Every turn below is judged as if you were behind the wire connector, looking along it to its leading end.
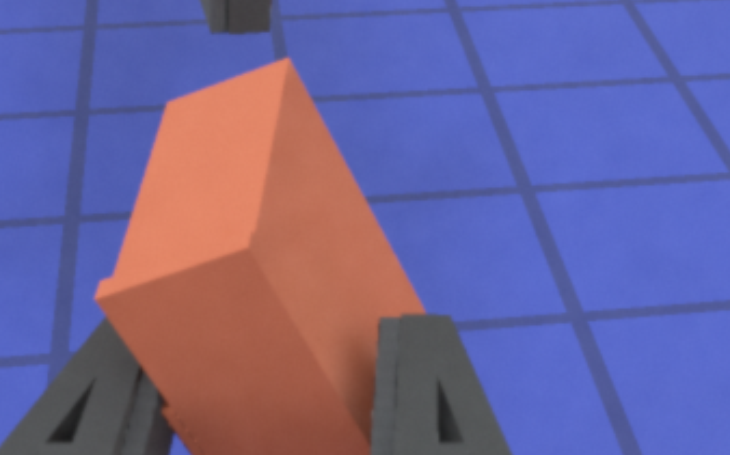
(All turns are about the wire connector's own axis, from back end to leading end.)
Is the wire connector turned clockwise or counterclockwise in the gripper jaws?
Counterclockwise
